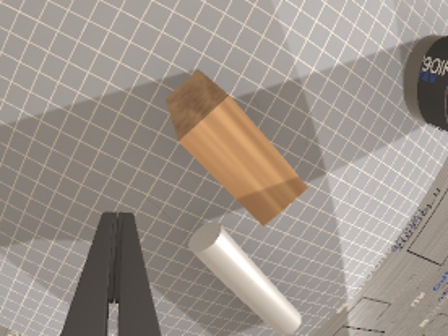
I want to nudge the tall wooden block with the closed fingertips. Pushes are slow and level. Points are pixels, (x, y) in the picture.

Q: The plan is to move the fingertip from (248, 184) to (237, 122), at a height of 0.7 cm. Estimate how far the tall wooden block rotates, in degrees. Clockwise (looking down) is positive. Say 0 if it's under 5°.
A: -14
